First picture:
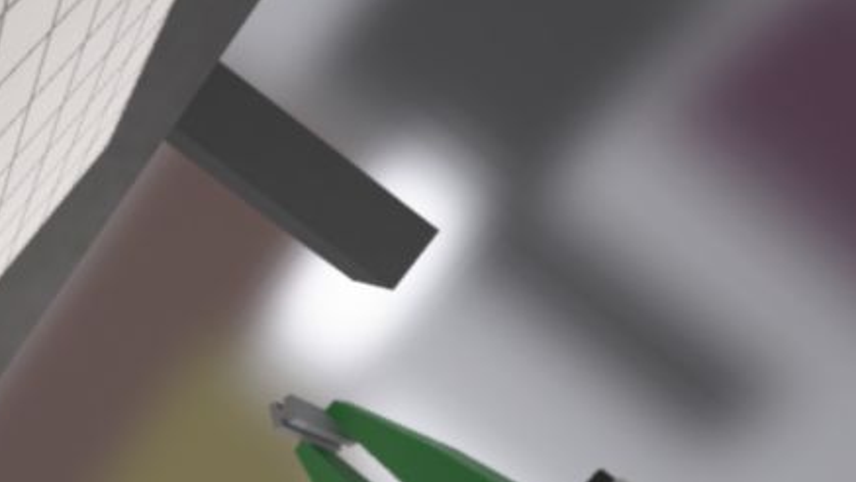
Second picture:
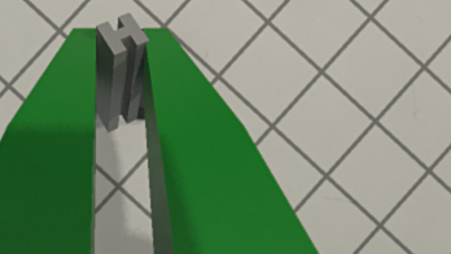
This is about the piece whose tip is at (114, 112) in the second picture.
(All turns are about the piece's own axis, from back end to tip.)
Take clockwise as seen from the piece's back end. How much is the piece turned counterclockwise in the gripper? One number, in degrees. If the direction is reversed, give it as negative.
+27.8
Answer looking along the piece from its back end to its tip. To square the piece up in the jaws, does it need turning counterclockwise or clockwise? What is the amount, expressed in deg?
27.8° clockwise
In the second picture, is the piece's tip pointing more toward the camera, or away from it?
away
